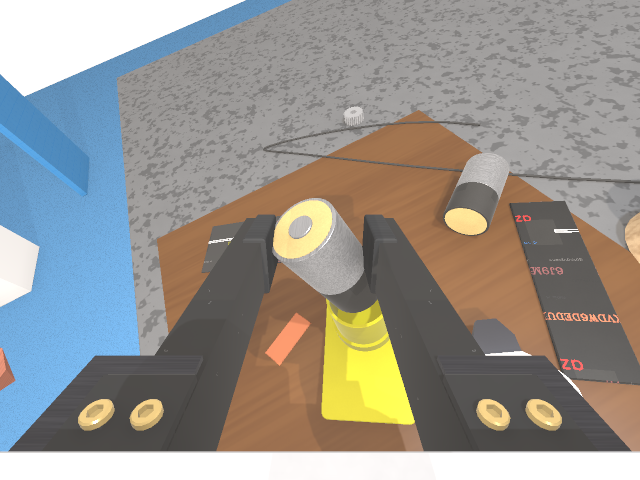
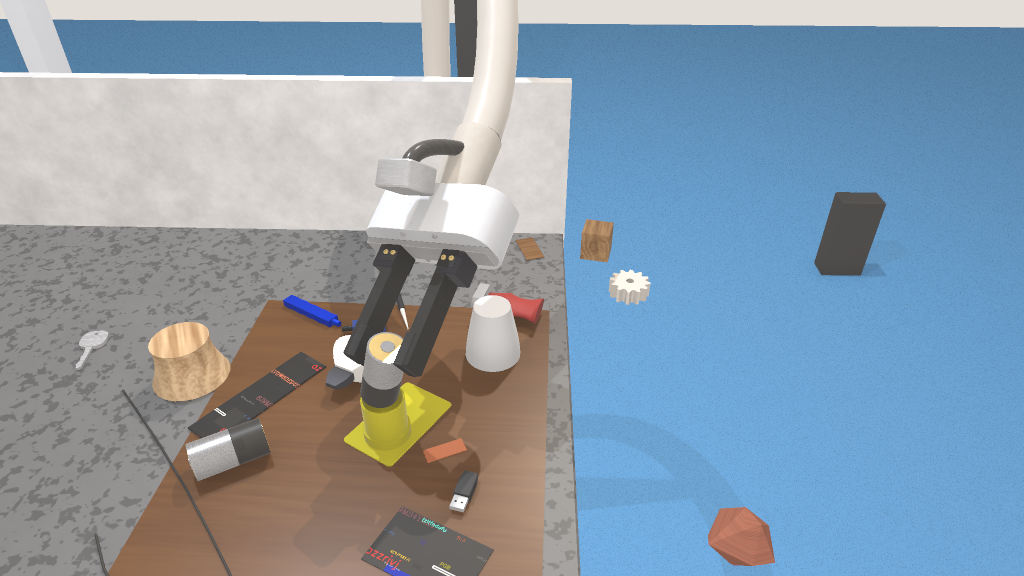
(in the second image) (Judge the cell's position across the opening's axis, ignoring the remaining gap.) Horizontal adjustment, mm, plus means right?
2 mm

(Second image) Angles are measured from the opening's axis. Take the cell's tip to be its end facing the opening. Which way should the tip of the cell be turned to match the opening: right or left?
Right

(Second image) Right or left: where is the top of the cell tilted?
right

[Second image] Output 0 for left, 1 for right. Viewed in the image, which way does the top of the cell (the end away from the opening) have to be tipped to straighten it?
0

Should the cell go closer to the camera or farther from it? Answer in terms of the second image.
Farther

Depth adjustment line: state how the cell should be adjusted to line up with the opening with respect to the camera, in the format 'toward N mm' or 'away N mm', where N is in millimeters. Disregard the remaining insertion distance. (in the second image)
away 2 mm

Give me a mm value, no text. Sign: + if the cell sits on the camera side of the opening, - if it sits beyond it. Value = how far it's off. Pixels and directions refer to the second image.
2

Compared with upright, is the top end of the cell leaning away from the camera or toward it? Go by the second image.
toward

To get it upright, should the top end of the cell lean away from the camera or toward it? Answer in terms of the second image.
away

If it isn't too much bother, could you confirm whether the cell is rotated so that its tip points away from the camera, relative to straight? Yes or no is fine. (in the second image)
Yes
